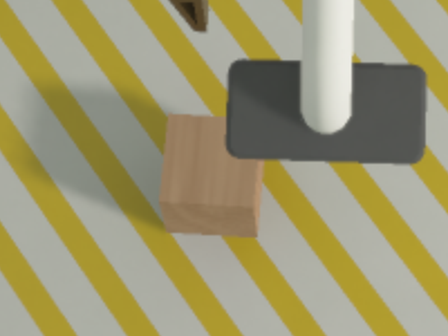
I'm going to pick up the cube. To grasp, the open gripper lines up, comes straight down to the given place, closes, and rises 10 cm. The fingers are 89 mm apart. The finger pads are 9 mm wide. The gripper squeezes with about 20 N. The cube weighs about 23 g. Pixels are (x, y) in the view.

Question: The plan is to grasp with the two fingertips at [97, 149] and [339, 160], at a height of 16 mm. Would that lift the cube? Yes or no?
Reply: Yes
